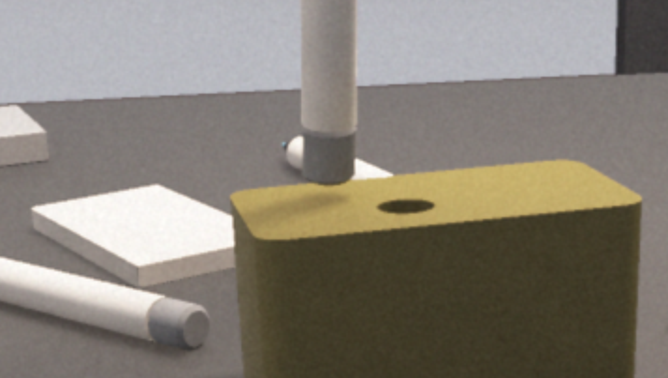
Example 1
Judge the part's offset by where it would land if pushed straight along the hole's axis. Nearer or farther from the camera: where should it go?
nearer
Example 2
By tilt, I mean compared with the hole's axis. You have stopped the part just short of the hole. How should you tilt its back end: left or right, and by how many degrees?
Left, 3°
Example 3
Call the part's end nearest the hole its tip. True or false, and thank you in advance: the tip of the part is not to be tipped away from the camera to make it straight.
True
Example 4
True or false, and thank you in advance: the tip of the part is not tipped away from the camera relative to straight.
False
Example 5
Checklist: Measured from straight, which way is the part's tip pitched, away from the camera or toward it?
The tip is pitched 8° away from the camera.
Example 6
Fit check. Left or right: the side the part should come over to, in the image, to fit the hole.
Right
